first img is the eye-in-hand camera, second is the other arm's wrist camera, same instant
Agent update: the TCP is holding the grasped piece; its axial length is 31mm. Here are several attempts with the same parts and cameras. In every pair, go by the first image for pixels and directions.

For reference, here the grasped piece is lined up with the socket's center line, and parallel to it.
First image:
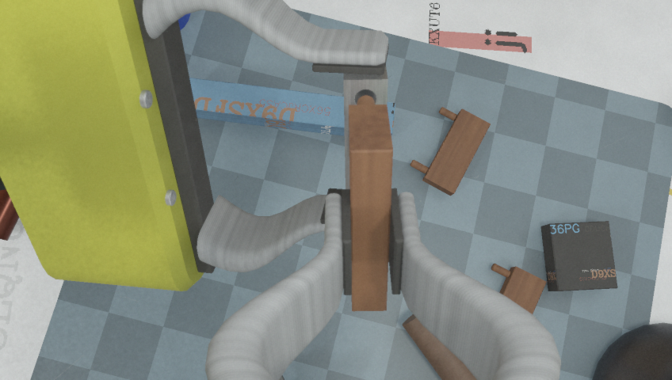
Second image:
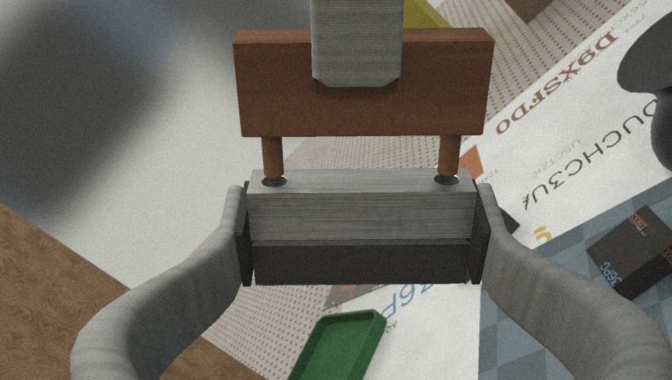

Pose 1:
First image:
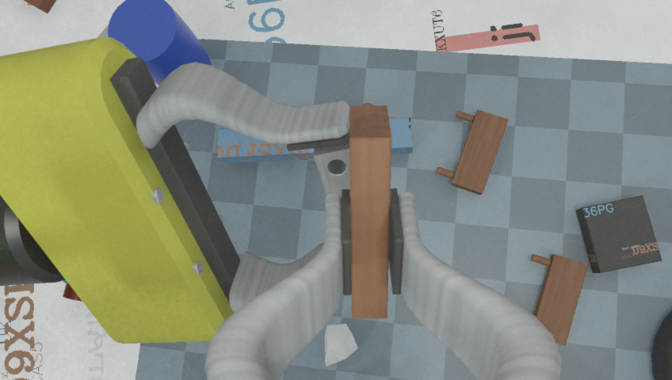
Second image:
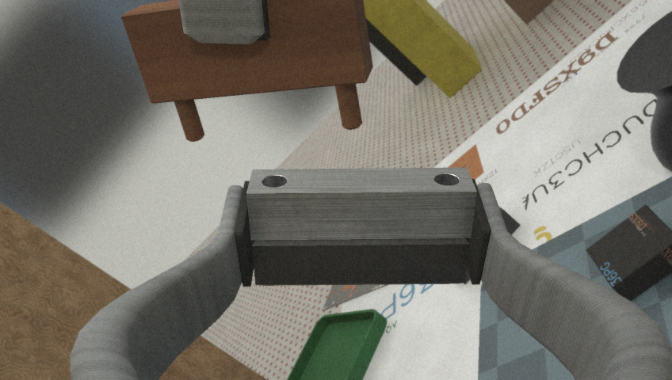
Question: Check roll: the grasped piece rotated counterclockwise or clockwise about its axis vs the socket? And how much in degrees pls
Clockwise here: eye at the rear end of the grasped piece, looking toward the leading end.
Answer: clockwise, 12 degrees
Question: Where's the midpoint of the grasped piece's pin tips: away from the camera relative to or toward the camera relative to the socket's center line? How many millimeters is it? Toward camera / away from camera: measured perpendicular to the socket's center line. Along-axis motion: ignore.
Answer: toward, 21.6 mm
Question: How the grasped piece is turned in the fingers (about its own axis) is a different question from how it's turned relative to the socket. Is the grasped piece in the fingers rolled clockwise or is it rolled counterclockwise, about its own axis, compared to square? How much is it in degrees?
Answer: 0 degrees
